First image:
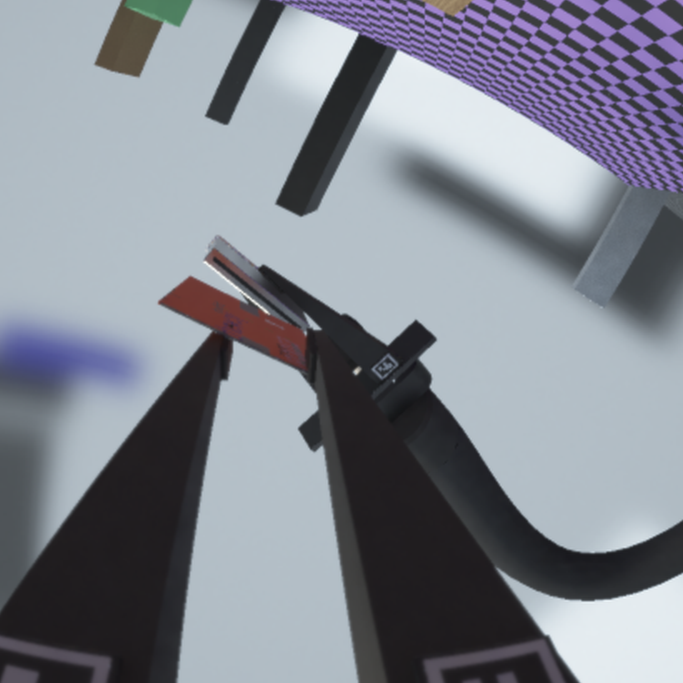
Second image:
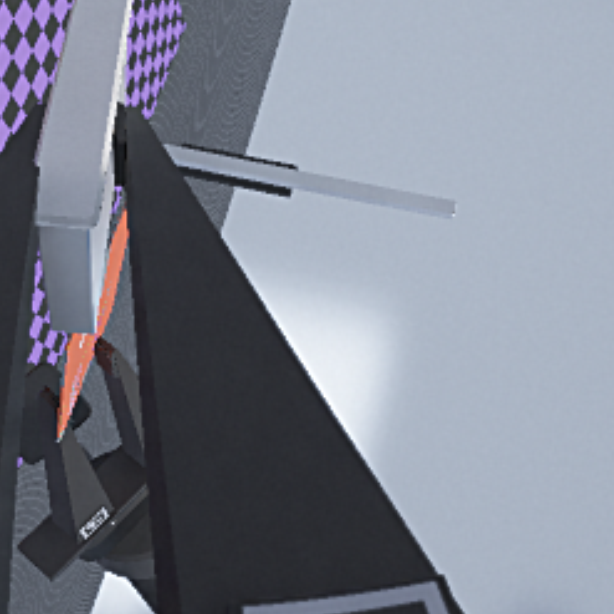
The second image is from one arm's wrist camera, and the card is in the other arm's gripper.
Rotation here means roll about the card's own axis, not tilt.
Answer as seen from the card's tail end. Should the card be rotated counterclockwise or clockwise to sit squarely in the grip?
Counterclockwise
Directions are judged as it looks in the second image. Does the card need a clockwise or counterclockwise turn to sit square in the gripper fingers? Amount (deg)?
Clockwise, 24 degrees
